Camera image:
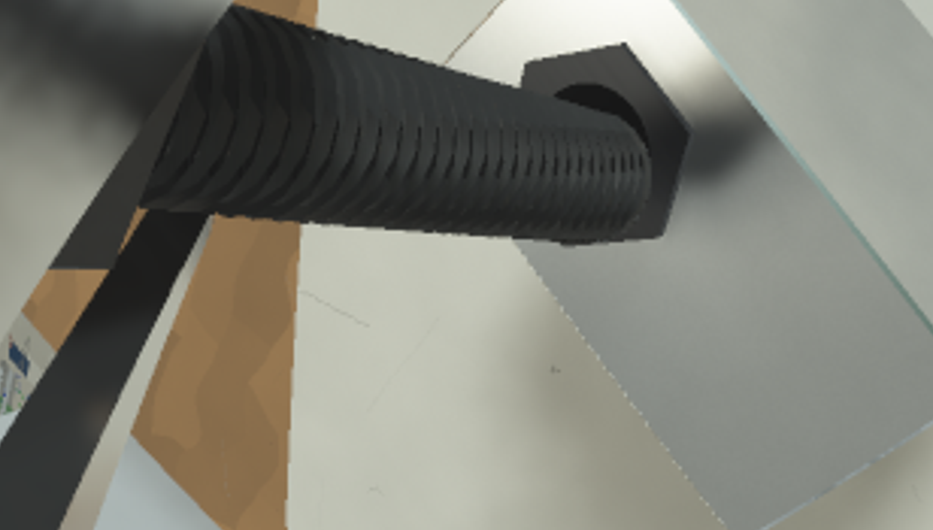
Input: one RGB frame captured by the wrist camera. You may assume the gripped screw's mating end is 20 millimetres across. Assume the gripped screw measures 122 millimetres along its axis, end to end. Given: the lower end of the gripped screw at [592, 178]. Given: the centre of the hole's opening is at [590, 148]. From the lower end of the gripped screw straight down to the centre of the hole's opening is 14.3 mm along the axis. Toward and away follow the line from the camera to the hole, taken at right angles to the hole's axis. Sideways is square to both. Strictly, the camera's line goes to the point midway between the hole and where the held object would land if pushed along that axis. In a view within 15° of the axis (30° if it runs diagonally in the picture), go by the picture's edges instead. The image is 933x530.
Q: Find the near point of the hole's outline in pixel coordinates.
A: [644, 127]
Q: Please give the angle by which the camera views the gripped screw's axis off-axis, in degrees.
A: 25 deg
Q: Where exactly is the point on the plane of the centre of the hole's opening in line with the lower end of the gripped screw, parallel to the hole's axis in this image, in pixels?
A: [637, 160]
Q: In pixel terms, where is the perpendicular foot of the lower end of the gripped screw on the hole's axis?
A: [543, 165]
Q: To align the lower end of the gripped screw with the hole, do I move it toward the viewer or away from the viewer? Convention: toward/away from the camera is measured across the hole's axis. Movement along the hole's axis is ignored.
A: away
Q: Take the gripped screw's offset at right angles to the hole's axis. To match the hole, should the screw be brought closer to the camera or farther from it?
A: Farther
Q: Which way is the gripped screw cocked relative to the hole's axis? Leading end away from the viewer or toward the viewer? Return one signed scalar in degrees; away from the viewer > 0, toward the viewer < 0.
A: 11
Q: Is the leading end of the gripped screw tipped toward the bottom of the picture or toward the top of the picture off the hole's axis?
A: down
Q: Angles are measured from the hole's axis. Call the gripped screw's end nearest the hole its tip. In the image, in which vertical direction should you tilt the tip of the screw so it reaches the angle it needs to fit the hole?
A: Up
